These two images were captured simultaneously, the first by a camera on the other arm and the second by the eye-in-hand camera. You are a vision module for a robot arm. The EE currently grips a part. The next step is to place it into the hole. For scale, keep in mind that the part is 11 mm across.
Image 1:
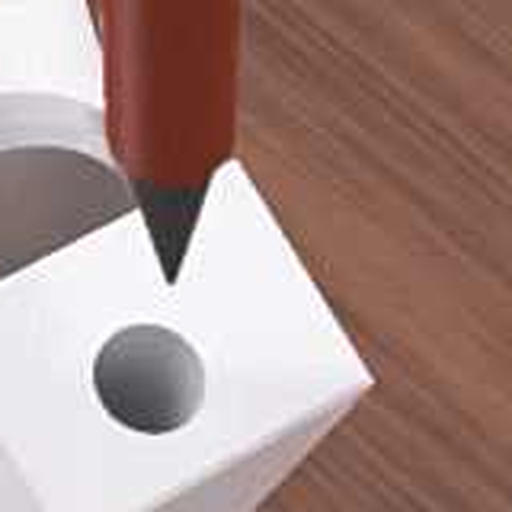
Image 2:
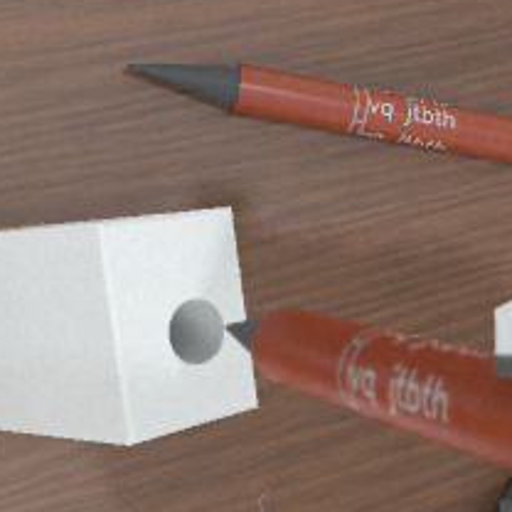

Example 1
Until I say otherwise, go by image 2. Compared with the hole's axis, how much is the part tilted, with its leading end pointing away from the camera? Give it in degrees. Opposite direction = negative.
+16
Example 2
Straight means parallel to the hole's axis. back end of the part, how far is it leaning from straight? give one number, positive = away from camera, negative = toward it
-16°
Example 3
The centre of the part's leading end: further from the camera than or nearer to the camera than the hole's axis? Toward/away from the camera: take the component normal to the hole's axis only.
nearer
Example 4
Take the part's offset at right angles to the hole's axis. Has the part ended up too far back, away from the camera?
No
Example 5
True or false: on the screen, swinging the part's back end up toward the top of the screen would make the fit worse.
False
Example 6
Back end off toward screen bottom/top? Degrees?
Toward screen bottom, 6°
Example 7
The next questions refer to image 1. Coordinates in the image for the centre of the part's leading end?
(170, 281)
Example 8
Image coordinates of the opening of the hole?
(150, 378)
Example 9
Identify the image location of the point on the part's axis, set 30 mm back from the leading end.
(170, 80)
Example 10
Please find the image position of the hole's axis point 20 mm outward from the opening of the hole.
(193, 311)
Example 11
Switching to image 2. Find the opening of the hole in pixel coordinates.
(196, 331)
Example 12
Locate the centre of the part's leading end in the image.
(228, 327)
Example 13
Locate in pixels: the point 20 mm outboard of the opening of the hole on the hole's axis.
(272, 332)
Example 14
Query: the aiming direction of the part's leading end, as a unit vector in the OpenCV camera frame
[-0.58, -0.06, 0.81]
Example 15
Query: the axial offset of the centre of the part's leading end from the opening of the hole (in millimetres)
14.8 mm
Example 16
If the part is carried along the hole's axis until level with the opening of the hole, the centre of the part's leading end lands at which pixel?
(173, 326)
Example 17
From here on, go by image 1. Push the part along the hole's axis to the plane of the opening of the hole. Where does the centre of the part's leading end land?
(140, 332)
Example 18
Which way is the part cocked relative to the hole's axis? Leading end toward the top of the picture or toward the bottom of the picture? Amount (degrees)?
down, 12°
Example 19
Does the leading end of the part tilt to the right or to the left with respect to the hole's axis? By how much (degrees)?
right, 12°
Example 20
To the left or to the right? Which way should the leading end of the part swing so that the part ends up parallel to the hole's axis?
left
